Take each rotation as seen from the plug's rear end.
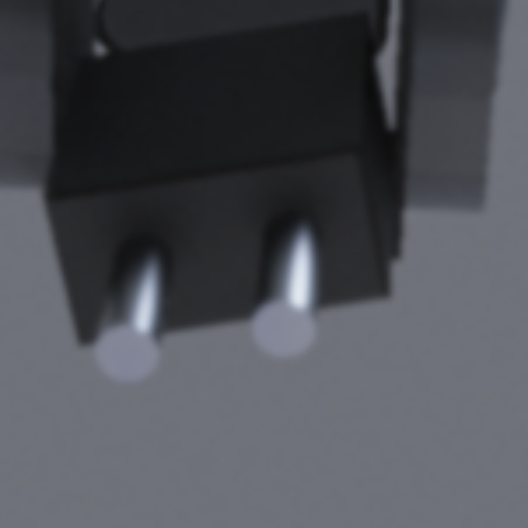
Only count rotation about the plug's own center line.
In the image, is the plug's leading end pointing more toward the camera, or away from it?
Toward
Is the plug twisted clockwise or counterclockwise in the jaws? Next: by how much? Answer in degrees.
13° clockwise
